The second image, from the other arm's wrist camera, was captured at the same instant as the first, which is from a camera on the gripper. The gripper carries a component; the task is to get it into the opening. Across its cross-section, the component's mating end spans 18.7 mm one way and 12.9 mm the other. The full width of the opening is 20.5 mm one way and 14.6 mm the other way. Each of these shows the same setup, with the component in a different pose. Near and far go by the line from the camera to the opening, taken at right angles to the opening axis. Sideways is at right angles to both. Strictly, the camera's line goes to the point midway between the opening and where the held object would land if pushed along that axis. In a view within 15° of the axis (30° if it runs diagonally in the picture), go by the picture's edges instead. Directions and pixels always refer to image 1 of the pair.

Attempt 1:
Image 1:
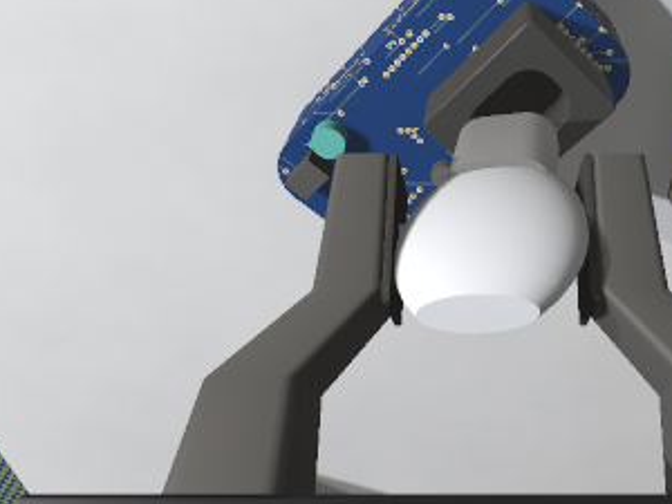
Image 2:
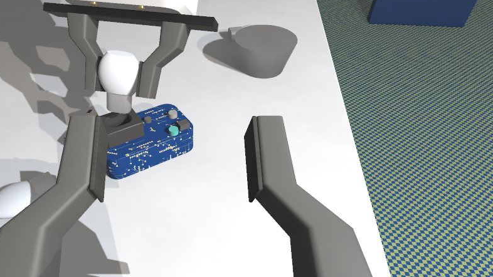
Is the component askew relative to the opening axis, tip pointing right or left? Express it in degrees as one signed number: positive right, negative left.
7

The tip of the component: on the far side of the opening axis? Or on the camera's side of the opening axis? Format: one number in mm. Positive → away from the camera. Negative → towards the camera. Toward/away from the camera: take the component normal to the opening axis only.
-0.3

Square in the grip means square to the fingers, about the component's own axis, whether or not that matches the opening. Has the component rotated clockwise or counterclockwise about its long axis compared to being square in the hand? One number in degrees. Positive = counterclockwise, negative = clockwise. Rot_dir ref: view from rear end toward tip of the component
11

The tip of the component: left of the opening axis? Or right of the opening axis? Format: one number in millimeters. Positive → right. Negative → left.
-2.2
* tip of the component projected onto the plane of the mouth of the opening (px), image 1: (507, 117)

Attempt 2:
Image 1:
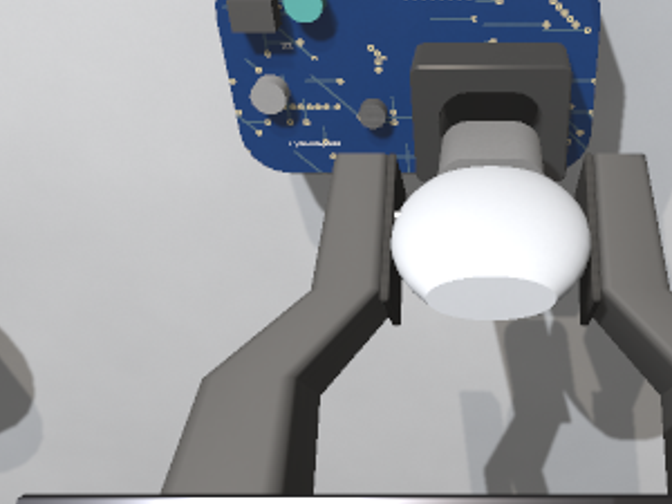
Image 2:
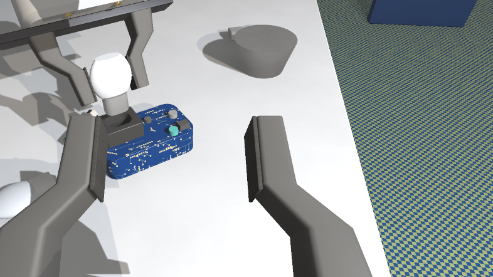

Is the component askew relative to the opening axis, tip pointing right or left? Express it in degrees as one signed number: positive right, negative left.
0

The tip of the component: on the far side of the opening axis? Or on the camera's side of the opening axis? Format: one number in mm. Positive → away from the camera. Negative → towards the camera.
0.0

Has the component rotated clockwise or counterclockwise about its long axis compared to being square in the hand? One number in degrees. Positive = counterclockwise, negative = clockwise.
0

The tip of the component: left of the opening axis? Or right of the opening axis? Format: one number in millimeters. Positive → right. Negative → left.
0.0
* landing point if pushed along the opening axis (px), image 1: (491, 127)

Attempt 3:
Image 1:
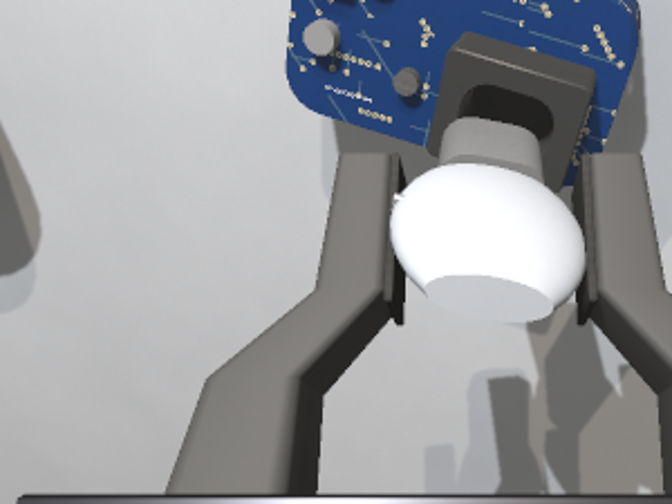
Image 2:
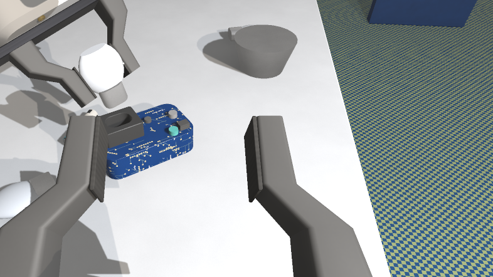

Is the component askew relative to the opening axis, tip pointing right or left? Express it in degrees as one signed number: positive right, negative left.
-12

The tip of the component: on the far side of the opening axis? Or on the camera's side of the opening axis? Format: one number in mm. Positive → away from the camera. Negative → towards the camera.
-2.4

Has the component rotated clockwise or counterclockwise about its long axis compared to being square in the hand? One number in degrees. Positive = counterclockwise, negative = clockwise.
-12
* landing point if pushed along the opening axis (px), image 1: (508, 114)

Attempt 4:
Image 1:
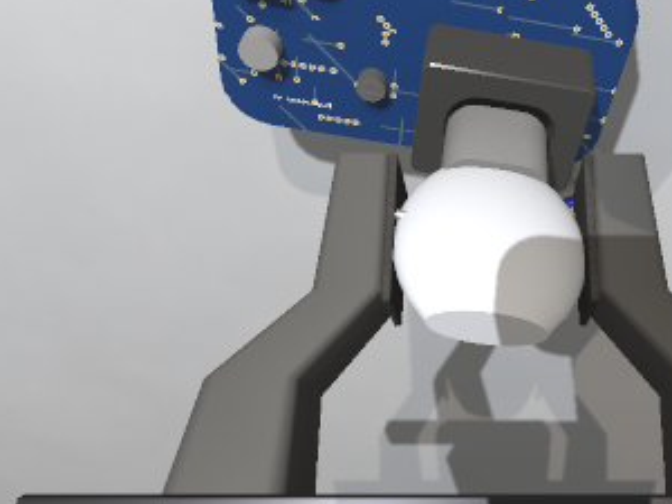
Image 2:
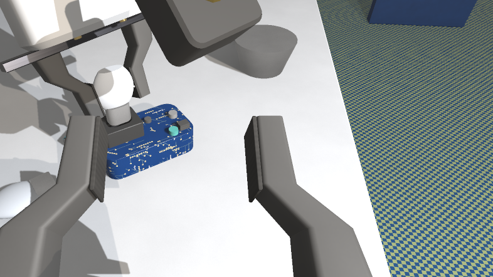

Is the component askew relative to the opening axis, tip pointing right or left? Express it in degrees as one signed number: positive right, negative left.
0

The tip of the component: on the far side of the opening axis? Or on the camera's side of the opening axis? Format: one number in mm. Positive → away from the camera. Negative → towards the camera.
-0.1

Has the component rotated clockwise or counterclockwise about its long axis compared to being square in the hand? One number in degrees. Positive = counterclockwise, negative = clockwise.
-10

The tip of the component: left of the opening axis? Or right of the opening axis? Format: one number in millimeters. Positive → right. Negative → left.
-0.6
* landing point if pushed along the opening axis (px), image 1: (495, 133)

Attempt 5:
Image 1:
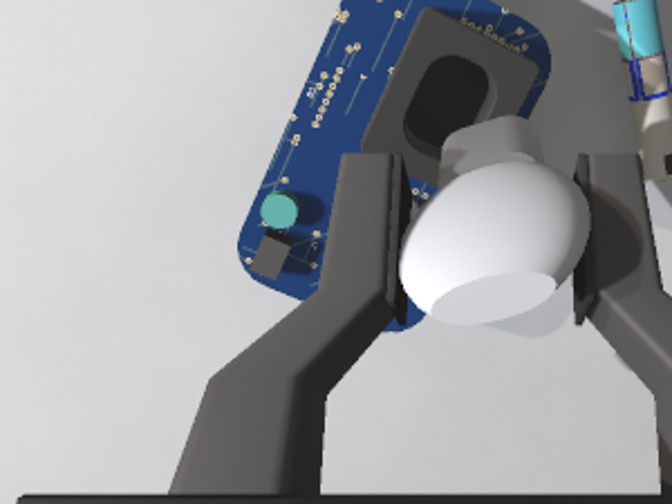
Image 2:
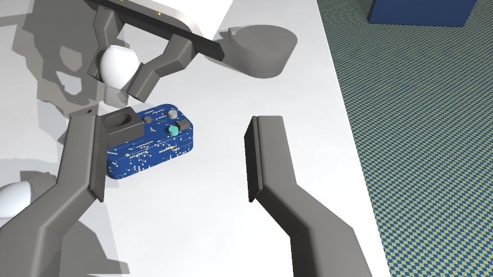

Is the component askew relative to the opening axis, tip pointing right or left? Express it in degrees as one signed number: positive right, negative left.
6

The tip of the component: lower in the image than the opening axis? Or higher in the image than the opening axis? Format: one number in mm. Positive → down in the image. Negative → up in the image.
6.6

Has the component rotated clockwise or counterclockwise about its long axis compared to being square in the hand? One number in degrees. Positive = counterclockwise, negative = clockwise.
18

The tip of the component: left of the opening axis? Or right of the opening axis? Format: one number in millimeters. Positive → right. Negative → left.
7.4
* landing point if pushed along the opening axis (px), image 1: (487, 141)
